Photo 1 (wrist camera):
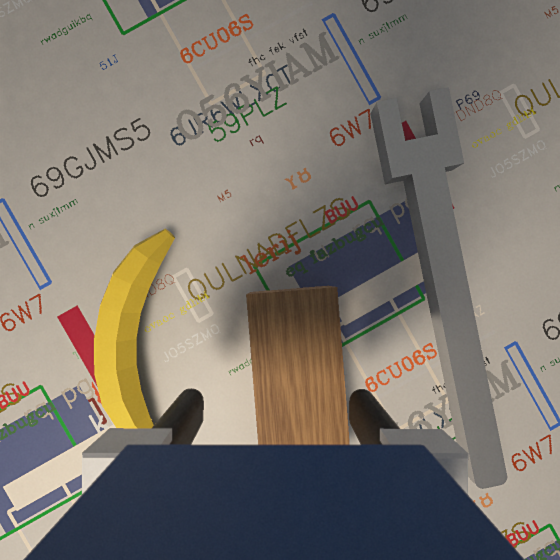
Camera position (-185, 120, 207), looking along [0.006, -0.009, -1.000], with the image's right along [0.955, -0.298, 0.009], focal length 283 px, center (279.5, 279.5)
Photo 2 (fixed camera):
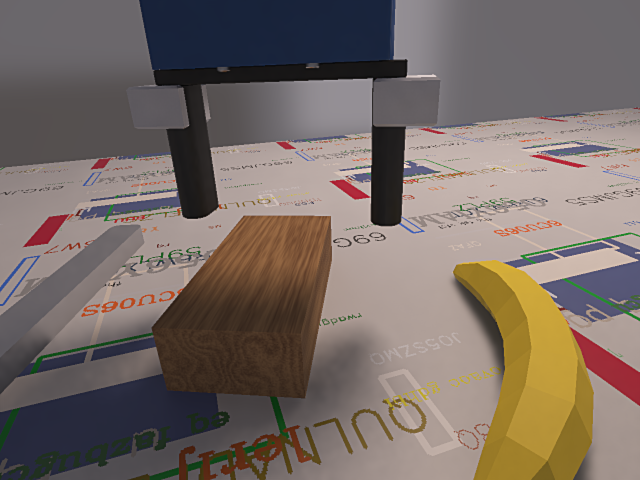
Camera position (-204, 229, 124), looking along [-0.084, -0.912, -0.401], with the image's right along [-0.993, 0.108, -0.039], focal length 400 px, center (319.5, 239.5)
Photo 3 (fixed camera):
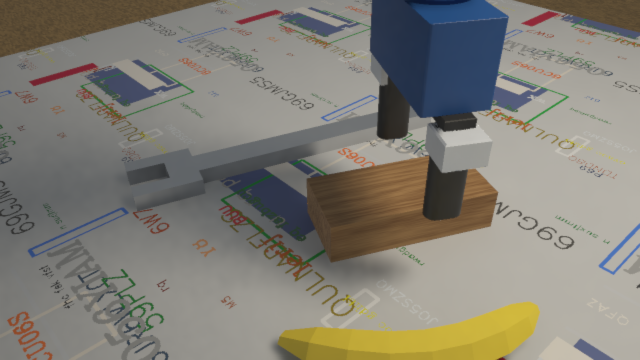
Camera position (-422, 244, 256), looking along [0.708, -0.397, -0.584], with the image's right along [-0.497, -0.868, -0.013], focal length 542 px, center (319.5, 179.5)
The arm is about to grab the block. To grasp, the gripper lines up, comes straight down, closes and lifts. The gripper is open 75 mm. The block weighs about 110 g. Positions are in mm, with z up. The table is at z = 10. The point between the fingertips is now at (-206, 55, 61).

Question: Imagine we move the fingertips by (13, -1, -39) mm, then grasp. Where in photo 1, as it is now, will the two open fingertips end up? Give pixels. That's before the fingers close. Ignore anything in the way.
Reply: (238, 376) and (353, 377)

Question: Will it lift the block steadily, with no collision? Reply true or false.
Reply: true

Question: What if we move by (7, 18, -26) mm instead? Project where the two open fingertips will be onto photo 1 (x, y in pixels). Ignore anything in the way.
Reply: (217, 356) and (340, 357)

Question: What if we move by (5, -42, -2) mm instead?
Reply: (237, 480) and (379, 480)

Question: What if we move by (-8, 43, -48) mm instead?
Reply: (192, 320) and (301, 320)

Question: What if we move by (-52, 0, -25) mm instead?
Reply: (131, 415) and (256, 416)

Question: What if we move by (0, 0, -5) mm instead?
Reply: (206, 404) and (346, 405)

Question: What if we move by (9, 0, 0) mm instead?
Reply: (220, 403) and (364, 404)
